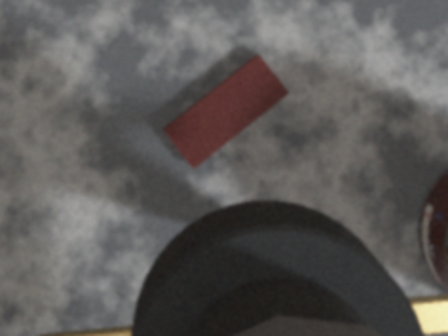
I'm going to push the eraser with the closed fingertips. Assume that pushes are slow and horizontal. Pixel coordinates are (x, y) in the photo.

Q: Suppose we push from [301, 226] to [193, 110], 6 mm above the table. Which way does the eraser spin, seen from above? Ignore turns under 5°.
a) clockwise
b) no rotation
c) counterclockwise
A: a
